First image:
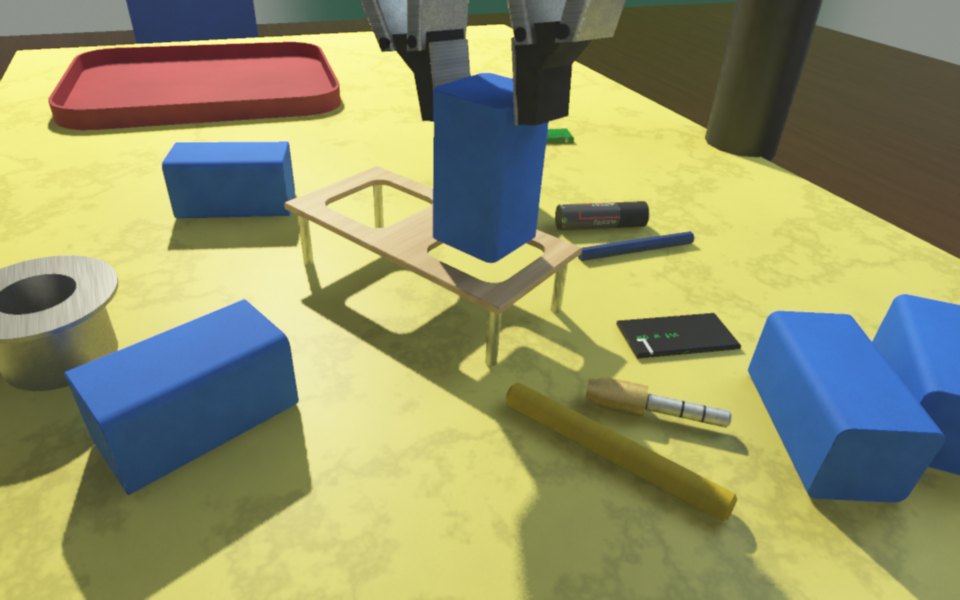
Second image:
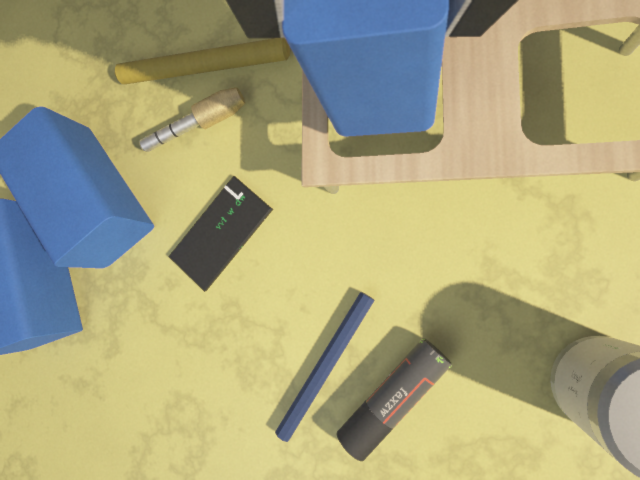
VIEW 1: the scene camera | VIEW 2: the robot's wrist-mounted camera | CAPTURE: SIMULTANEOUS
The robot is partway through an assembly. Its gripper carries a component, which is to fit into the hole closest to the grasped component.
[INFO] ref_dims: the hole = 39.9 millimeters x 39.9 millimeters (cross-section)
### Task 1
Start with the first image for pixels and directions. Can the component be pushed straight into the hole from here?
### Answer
Yes. It's lined up and straight, so slide it straight in.
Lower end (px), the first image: [484, 236]
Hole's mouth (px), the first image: [486, 249]
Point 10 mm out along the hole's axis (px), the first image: [487, 228]
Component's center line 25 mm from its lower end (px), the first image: [487, 180]
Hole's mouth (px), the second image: [383, 99]
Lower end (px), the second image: [382, 85]
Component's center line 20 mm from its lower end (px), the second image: [377, 56]
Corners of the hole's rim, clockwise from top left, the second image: [326, 50], [441, 37], [444, 151], [327, 158]
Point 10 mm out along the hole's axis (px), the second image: [381, 86]
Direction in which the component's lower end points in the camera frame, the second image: [0.21, 0.08, 0.97]
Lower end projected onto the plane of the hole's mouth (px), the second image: [384, 94]
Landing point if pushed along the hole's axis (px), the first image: [483, 250]
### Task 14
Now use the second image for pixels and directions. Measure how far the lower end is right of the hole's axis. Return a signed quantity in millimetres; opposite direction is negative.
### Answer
0.6
